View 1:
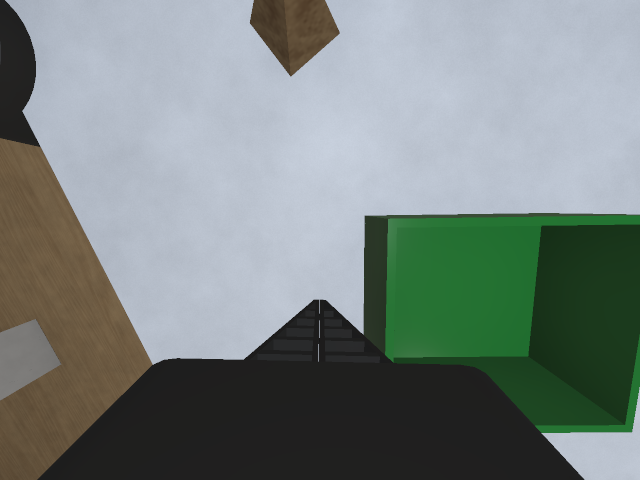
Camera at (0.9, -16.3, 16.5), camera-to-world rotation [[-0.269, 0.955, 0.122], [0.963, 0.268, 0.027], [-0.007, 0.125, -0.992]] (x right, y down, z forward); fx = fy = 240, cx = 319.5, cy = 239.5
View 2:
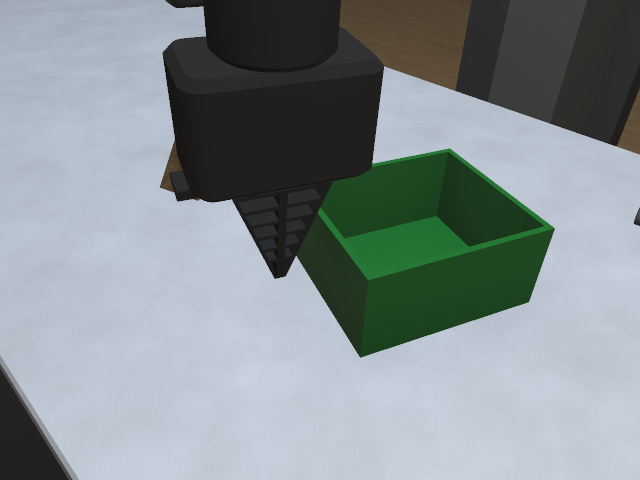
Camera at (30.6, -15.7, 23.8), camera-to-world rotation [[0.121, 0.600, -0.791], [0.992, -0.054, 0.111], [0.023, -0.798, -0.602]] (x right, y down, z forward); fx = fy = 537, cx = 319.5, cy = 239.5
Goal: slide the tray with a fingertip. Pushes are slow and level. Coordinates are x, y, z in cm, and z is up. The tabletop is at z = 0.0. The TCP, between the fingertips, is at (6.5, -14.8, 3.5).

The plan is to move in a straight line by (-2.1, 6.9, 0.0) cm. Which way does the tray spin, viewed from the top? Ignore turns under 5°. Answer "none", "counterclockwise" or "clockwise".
none
